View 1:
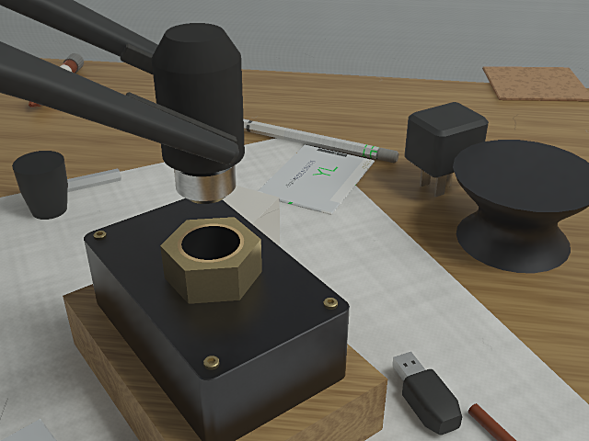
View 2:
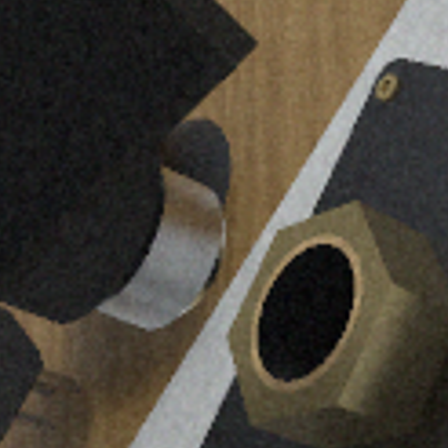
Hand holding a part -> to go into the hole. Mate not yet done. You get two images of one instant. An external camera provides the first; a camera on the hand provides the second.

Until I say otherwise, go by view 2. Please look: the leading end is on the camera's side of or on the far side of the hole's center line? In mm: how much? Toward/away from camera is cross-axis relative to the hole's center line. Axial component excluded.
0 mm

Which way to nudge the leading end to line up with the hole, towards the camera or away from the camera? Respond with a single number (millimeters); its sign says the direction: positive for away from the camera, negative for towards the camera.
0

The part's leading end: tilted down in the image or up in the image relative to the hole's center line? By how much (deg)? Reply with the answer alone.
0.2° down

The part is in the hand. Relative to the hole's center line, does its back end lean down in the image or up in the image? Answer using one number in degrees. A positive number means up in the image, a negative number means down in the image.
0.2
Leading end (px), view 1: (206,192)
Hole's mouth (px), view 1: (210,242)
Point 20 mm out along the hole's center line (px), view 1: (206,190)
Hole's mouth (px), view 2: (304,311)
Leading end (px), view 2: (191,263)
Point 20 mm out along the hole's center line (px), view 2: (185,260)
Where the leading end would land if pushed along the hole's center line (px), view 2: (304,312)
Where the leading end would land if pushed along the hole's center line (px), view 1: (210,242)
